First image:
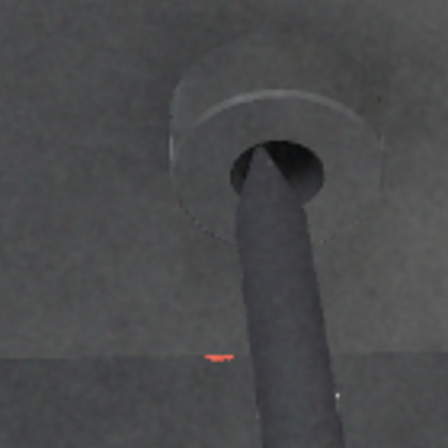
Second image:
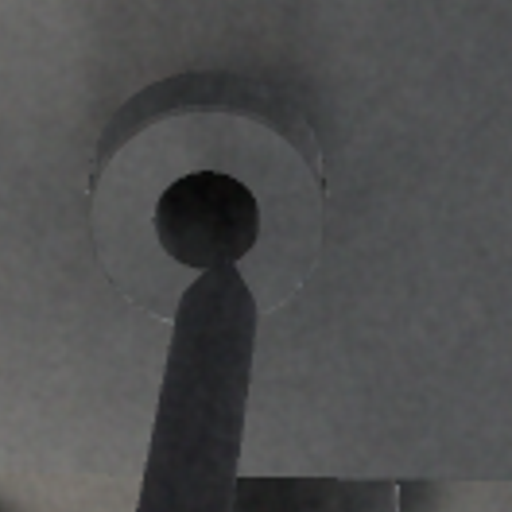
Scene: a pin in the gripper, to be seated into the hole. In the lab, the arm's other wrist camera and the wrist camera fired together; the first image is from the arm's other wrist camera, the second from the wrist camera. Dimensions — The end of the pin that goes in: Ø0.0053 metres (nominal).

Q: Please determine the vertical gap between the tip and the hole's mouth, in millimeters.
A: 0 mm

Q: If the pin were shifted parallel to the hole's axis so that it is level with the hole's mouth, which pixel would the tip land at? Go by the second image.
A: (226, 259)

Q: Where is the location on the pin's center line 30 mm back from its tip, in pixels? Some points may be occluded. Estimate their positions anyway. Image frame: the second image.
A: (188, 488)

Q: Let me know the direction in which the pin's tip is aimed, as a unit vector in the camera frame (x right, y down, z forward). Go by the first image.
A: [-0.07, -0.67, 0.74]

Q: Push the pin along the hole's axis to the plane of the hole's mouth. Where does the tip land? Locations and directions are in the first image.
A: (259, 148)

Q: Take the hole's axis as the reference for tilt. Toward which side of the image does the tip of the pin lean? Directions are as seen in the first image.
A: Left

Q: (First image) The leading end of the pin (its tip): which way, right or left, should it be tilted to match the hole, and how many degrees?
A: Right, 4.5°

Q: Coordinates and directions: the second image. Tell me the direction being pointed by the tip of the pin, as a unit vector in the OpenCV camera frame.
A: [0.09, -0.39, 0.92]

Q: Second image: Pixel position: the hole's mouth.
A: (207, 220)

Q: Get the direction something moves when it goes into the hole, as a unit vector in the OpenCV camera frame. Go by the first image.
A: [0.01, -0.70, 0.71]

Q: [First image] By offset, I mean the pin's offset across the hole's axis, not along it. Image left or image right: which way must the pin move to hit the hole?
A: Image right

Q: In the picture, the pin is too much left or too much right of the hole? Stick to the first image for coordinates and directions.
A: Too much left

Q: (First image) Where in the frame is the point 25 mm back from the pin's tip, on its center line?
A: (295, 391)

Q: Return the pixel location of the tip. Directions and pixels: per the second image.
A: (226, 260)

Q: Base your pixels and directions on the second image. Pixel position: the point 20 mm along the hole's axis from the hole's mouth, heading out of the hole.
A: (207, 348)

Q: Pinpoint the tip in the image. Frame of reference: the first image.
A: (259, 150)

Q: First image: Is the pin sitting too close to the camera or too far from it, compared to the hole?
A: Too close

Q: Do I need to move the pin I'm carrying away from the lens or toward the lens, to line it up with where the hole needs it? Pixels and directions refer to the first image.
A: I need to move it away from the lens.

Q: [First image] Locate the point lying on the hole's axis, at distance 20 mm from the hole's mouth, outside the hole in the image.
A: (284, 371)

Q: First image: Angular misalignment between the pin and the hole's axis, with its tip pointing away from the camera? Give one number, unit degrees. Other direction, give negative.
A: 1.9

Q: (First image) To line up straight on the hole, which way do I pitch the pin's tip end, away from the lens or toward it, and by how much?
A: Toward the lens, 1.9°

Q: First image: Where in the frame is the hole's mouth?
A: (277, 176)

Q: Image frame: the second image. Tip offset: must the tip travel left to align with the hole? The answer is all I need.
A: yes

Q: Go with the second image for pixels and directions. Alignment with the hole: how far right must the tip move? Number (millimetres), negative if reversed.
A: -1

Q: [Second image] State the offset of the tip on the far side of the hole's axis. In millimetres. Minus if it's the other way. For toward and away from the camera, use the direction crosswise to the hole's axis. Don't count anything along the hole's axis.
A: 3

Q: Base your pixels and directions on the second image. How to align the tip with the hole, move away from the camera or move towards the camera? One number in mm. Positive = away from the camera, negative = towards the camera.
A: -3
